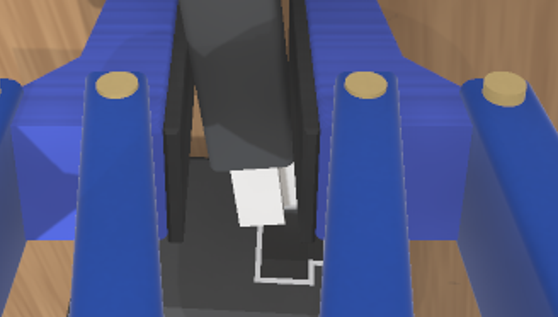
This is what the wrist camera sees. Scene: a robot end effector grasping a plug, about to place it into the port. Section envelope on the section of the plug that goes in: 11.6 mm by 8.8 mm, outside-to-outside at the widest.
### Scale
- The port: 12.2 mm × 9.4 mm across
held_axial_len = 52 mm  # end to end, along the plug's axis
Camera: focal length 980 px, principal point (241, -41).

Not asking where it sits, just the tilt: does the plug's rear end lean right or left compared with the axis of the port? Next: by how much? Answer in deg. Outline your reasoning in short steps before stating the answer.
Leading end at (262, 195)
30 mm back along its center line: (241, 50)
If it were straight, that would be at (263, 61)
The difference has a component of 23.2 px left
At about 7.53 px/mm, that's 23.2 / 7.53 = 3.1 mm
Its rear end leans asin(3.1 / 30) = 6° that way, so its leading end points right
=> Left, 6 deg
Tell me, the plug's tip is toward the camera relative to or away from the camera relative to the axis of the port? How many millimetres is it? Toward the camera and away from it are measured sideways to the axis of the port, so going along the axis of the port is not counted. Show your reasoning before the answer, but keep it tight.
Leading end at (262, 195), port at (285, 242)
Gap along the axis ≈ 6.7 mm
Pushed straight in, it lands at (261, 220)
Its miss has a component of 21.5 px away from the camera
Scale that way ≈ 5.63 px/mm
Offset = 21.5 / 5.63 = 3.8 mm
=> Away, 3.8 mm
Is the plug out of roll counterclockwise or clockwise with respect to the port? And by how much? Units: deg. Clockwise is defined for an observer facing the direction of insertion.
Counterclockwise, 3 deg
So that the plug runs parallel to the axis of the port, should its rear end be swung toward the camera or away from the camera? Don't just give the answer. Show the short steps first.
If it were straight, the plug would be seen about 35° from end-on
It's seen about 39° from end-on
Its rear end leans 39 - 35 = 4° away from the camera, so its leading end points toward the camera
=> Toward
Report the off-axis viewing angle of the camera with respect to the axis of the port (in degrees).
32 deg
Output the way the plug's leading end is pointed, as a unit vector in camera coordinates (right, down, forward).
[0.11, 0.79, 0.61]
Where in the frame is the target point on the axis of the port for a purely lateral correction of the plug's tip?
(286, 217)
